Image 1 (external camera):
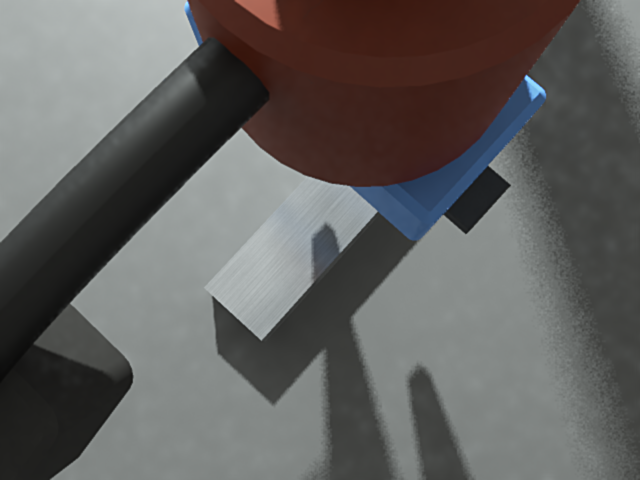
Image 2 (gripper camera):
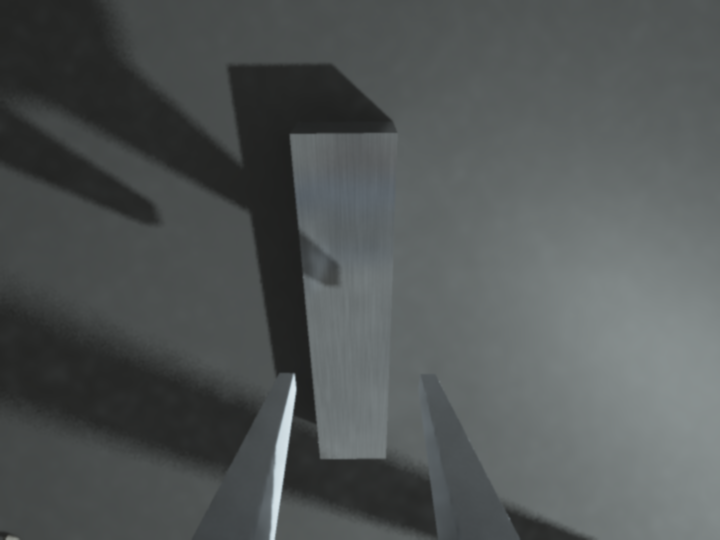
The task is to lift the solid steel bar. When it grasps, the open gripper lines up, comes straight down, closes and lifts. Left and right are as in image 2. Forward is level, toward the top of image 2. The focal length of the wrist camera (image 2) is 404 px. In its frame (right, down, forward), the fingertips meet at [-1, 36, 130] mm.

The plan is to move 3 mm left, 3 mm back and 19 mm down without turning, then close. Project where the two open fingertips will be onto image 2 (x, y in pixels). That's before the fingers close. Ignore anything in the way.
[295, 349] and [404, 349]

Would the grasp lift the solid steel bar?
No.

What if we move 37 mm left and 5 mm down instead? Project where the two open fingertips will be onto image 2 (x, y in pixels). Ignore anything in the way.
[187, 369] and [307, 370]

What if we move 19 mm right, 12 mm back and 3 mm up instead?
[355, 414] and [475, 414]
